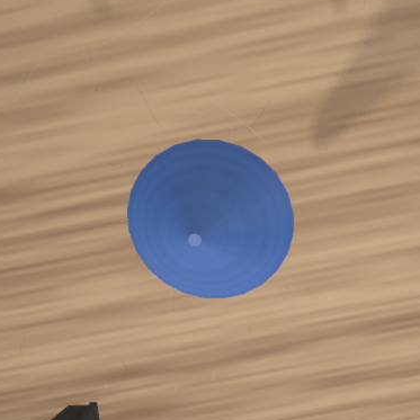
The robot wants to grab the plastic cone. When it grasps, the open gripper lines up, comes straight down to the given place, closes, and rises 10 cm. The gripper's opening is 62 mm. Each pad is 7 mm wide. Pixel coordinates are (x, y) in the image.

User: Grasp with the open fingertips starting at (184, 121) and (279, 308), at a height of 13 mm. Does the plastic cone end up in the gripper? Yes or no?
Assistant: No
